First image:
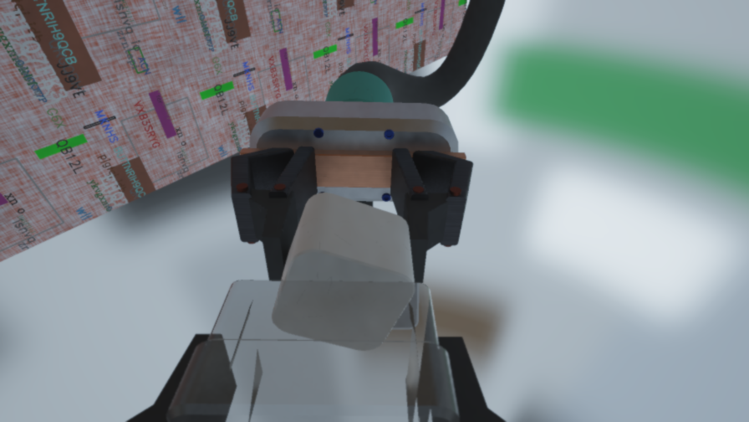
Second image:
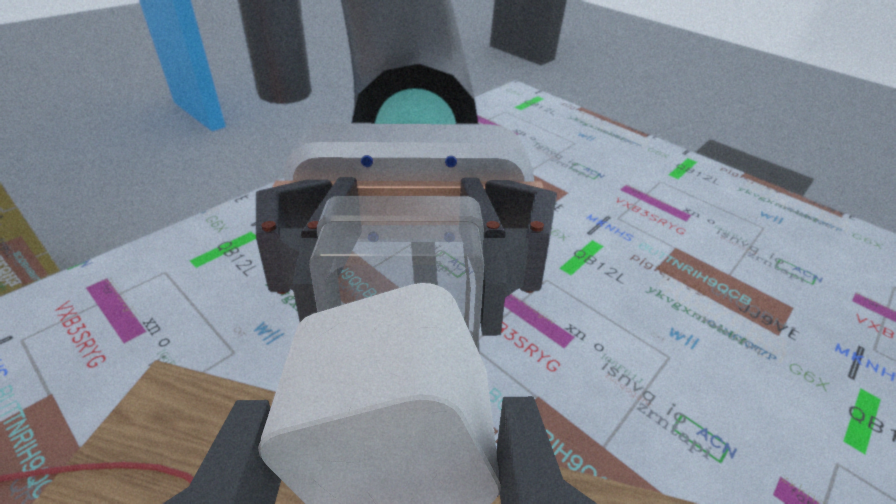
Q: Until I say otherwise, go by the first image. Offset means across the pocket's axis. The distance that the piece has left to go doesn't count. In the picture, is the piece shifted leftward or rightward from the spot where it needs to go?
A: It's shifted rightward.

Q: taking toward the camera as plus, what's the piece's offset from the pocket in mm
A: -7.5 mm

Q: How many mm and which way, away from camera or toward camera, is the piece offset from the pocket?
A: 7.5 mm away from the camera.

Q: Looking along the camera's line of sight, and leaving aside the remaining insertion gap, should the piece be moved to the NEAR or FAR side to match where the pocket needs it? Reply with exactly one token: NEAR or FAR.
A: NEAR
